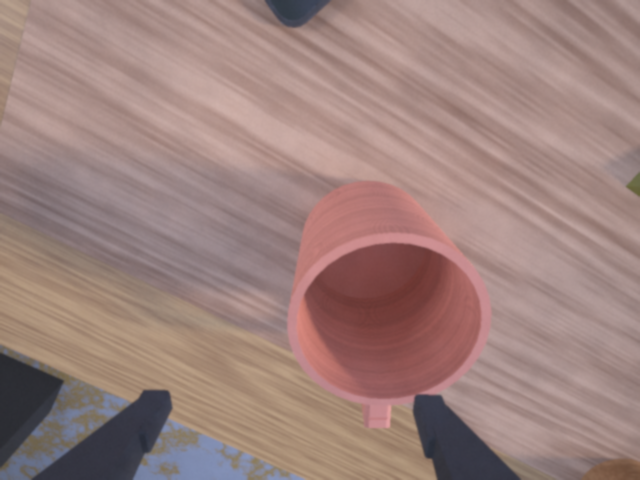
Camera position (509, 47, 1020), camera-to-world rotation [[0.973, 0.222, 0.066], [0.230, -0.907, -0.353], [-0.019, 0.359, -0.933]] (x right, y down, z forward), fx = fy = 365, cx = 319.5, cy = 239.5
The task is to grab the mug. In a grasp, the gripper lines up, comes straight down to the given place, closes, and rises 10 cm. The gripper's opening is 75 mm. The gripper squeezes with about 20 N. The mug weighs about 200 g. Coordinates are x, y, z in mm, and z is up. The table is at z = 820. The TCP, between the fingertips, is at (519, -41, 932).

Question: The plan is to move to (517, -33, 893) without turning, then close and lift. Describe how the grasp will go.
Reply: It's held firmly, and lifts cleanly.

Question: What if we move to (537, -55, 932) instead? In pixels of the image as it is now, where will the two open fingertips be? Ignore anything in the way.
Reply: (223, 442) and (450, 447)

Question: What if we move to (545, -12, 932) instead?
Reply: (269, 342) and (530, 346)

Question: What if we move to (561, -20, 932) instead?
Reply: (315, 374) and (567, 378)

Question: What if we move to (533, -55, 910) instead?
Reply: (227, 390) and (422, 393)
